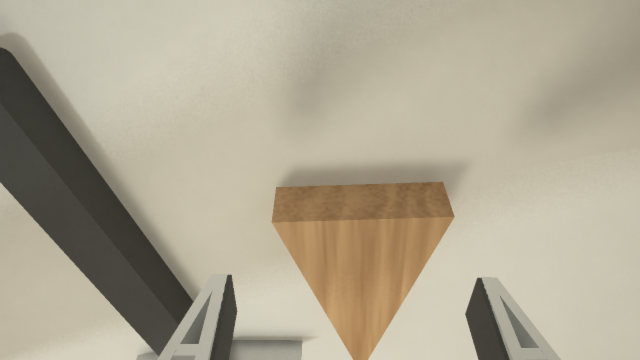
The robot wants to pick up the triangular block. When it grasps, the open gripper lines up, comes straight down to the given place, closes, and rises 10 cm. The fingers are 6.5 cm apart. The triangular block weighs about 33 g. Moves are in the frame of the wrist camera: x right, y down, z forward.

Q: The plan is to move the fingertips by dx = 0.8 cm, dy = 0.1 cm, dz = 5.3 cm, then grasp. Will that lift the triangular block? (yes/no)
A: yes
